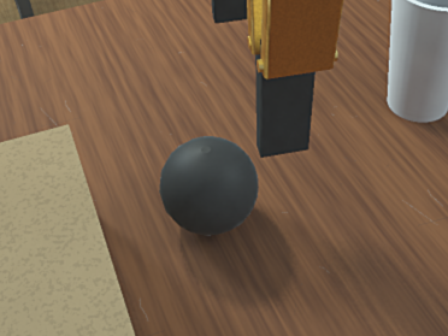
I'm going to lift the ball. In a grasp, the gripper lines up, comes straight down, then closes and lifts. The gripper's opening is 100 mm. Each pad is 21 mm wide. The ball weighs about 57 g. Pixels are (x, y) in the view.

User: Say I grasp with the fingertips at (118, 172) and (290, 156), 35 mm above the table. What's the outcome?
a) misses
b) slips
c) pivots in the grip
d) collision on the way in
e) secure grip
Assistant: e
